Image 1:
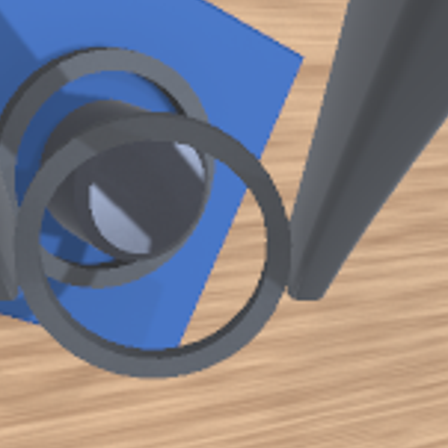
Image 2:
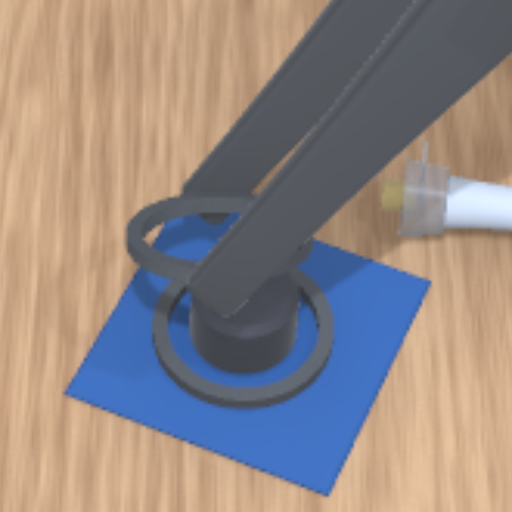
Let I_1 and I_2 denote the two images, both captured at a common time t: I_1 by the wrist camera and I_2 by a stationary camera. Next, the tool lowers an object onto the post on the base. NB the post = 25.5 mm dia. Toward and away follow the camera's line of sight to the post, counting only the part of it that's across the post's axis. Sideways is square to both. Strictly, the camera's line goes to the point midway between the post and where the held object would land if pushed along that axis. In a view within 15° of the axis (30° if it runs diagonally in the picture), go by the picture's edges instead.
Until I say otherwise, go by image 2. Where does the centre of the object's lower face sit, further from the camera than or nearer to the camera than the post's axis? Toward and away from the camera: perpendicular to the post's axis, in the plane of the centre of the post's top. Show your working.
Image 2: leading end at (220,244), post at (245,287)
Image 1: leading end at (153,246), post at (148,191)
Let g be the gap along the axis, d the offset away from image 2's camera, and s the offset to the right in image 2
s ≈ -6.3 mm
In image 2 it looks 9.8 mm out along the axis: 0.59 g + 0.81 d + 0.01 s = 9.8
In image 1 it looks 4.4 mm out along the axis: 0.51 g - 0.78 d - 0.36 s = 4.4
Solving: g = 10.8 mm, d = 4.3 mm
=> Further
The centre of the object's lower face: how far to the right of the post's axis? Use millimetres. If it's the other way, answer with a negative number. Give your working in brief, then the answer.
Leading end at (220,244), post at (245,287)
Gap along the axis ≈ 10.8 mm
Pushed straight on, it lands at (219,272)
Its miss has a component of 26.8 px to the left
Scale that way ≈ 4.28 px/mm
Offset = 26.8 / 4.28 = 6.3 mm
=> -6.3
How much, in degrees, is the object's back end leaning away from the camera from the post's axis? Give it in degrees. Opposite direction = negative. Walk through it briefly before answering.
Leading end at (220,244)
10 mm back along its center line: (219,204)
If it were straight, that would be at (221,217)
The difference has a component of 15.8 px further from the camera
At about 3.42 px/mm, that's 15.8 / 3.42 = 4.6 mm
Its back end leans asin(4.6 / 10) = 27° that way, so its leading end points nearer to the camera
=> 27
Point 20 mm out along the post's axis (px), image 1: (209,221)
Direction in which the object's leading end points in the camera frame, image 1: [-0.07, -0.41, 0.91]
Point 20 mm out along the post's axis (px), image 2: (247,235)
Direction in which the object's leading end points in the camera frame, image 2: [0.00, 0.94, 0.35]
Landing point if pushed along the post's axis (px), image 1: (123,229)
